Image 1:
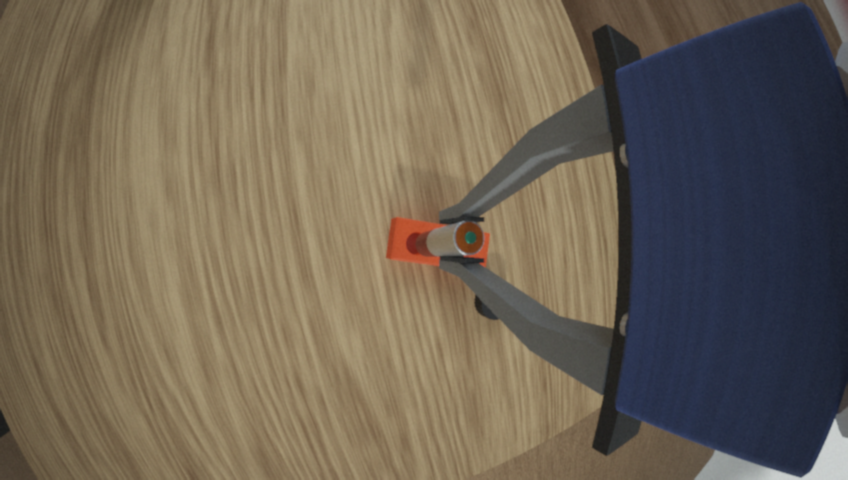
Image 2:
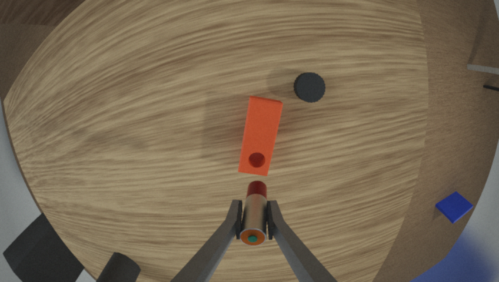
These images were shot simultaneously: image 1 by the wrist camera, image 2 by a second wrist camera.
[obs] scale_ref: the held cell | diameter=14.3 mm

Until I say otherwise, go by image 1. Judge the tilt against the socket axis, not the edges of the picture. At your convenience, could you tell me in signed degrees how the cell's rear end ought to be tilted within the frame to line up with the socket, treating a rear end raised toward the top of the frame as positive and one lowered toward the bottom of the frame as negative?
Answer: -4°

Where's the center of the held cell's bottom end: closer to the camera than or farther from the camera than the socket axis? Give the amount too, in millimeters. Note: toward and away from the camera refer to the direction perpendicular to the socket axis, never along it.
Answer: closer, 5.1 mm

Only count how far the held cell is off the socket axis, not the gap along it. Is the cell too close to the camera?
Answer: Yes.
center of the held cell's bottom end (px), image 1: [427, 244]
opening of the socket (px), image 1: [417, 243]
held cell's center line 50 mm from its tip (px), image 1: [469, 237]
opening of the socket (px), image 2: [256, 160]
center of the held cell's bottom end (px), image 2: [257, 188]
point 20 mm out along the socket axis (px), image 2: [257, 170]
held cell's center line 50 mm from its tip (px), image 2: [252, 237]
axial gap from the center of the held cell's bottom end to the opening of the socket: 38.7 mm
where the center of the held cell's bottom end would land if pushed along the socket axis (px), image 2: [256, 165]
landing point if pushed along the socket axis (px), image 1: [409, 243]
